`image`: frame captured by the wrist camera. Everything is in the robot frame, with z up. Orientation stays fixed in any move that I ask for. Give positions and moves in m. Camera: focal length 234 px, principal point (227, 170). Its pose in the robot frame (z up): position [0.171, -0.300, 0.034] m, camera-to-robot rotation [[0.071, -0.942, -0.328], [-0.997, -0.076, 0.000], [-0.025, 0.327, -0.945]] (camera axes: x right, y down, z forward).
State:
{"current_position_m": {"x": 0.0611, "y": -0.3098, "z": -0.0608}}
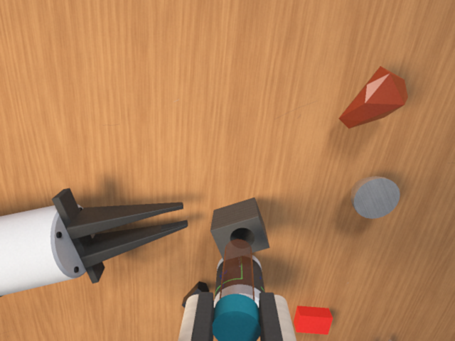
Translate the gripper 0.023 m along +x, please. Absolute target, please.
{"x": 0.0841, "y": -0.3098, "z": -0.0608}
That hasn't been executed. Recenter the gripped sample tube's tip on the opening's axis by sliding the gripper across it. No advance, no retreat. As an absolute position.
{"x": 0.0575, "y": -0.3138, "z": -0.0608}
